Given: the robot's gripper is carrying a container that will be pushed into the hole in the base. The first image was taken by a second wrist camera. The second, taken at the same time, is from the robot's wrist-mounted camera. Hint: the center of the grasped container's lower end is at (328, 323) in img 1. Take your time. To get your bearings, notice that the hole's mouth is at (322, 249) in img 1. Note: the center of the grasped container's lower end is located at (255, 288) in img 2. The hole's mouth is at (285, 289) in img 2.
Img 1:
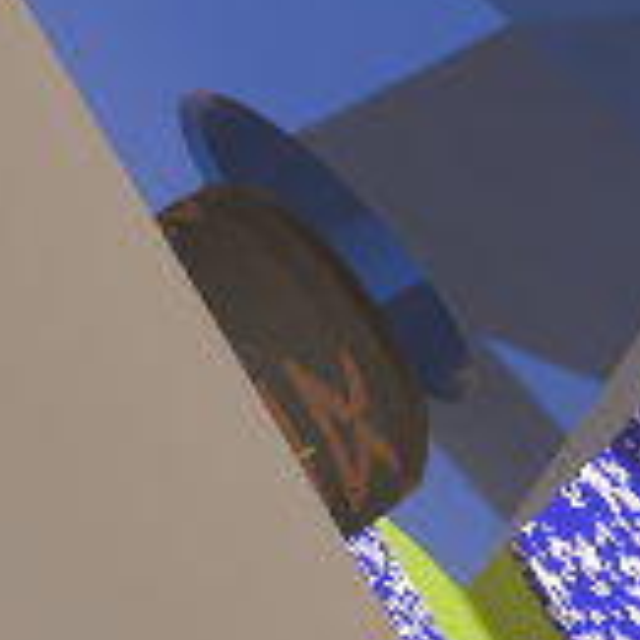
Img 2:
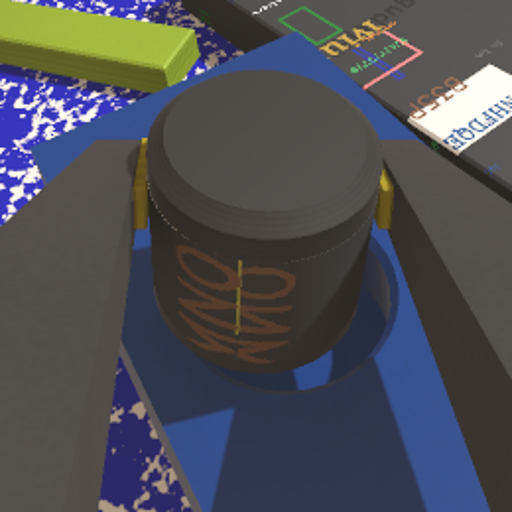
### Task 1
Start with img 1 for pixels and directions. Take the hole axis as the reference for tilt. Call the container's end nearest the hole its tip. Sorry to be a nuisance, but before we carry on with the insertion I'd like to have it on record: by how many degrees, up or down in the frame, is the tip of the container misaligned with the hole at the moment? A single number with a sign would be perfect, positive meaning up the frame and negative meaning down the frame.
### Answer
-8°
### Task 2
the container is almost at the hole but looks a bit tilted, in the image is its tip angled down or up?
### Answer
its tip is angled down.
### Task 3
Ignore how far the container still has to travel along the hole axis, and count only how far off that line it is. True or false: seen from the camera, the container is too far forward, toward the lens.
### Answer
True
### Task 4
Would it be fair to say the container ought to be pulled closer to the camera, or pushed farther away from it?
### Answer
pushed
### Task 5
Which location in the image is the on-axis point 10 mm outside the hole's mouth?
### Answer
(226, 338)
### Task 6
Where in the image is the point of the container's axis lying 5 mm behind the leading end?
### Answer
(274, 360)
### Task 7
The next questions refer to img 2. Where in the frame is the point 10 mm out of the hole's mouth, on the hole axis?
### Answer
(277, 242)
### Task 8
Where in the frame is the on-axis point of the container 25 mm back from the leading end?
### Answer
(263, 155)
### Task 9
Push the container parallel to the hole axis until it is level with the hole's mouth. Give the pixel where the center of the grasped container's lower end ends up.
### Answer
(258, 305)
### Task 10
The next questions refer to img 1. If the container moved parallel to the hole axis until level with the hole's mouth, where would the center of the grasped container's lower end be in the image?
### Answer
(364, 289)
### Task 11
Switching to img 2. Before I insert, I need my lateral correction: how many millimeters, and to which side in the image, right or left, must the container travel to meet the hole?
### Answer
4.0 mm, right
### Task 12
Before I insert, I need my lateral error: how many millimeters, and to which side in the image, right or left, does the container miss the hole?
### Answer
4.0 mm, left
